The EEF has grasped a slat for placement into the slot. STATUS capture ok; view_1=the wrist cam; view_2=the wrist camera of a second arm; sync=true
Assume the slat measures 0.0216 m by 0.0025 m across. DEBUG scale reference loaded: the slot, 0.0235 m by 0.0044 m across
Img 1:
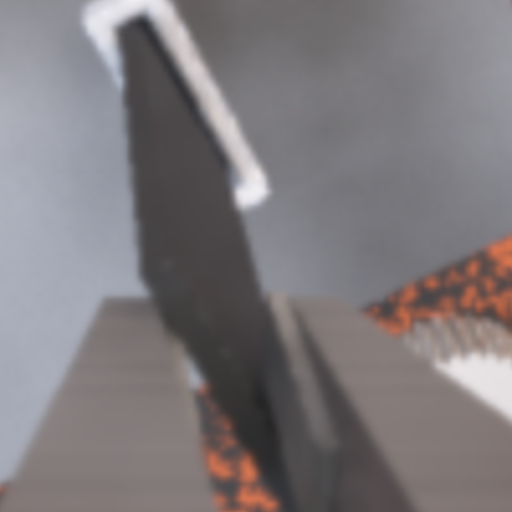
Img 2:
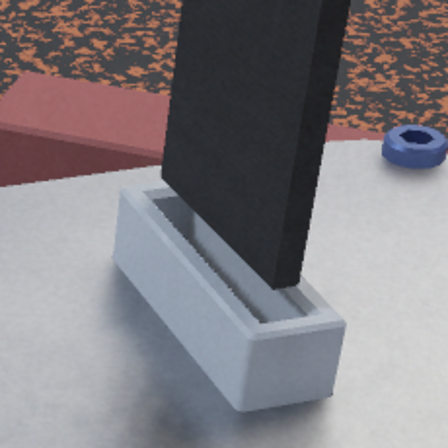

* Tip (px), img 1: (175, 107)
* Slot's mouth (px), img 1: (177, 110)
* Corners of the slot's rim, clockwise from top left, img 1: (111, 30), (146, 12), (242, 188), (208, 205)
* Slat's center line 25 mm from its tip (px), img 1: (189, 177)
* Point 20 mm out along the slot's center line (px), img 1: (188, 163)
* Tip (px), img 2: (226, 230)
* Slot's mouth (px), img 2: (227, 249)
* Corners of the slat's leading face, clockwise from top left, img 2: (159, 179), (184, 175), (298, 286), (271, 291)
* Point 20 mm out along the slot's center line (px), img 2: (260, 34)
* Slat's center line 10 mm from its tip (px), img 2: (242, 126)
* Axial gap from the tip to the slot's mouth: 0.0015 m
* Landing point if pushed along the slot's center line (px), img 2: (223, 245)
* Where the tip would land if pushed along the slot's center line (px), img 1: (174, 104)
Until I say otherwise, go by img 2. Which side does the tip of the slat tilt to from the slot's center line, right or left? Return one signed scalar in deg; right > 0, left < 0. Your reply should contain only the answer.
0
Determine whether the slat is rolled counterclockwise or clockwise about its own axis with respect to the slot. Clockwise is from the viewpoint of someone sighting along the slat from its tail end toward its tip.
Counterclockwise
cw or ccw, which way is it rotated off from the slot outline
ccw
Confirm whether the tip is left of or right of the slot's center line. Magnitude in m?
0.0004 m left
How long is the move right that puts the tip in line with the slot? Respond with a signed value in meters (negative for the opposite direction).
+0.0004
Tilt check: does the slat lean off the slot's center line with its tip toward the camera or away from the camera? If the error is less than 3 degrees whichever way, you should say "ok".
ok
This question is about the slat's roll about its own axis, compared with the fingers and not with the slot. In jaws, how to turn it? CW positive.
+31°
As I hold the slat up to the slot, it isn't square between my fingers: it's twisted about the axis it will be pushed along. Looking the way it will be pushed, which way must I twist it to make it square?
Clockwise
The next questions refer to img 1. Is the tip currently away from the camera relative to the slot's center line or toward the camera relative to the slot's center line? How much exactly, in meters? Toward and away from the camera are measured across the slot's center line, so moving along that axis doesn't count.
0.0007 m toward
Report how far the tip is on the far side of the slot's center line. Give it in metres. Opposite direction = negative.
-0.0007
